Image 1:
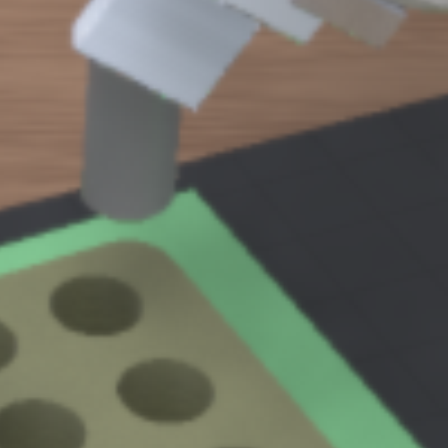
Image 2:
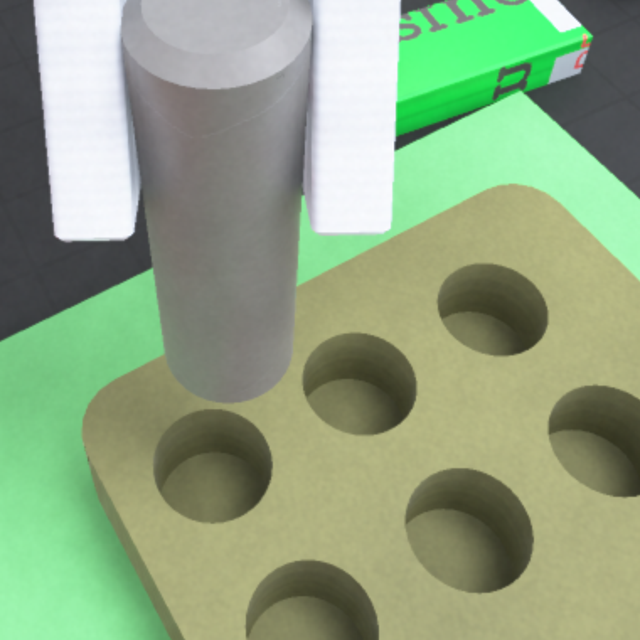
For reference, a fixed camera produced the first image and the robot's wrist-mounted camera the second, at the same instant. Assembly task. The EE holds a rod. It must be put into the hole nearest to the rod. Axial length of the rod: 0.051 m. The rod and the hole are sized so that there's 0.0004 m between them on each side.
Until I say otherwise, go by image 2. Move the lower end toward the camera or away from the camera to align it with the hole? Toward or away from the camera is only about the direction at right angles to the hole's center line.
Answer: toward
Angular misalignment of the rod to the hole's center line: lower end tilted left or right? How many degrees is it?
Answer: right, 1 deg
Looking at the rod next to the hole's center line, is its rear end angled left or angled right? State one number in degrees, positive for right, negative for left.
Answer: -1
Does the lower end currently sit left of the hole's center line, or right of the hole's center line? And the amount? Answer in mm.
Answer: right, 2.3 mm
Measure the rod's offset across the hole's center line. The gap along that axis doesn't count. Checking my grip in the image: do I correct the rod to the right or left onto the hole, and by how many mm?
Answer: Left, 2.3 mm
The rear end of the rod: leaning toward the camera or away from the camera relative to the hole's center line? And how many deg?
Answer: toward, 1 deg
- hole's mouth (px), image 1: [96, 305]
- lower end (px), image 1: [127, 200]
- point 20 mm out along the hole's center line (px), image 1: [105, 201]
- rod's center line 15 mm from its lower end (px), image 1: [132, 116]
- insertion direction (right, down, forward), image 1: [-0.01, 0.65, 0.76]
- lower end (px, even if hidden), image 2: [228, 351]
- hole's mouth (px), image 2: [212, 464]
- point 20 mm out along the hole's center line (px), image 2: [208, 386]
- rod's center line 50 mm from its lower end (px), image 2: [215, 16]
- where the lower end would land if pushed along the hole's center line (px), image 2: [230, 440]
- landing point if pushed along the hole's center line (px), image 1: [115, 315]
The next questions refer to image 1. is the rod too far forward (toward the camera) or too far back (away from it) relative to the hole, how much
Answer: too far forward, 2.1 mm
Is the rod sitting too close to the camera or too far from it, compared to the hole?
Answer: Too close
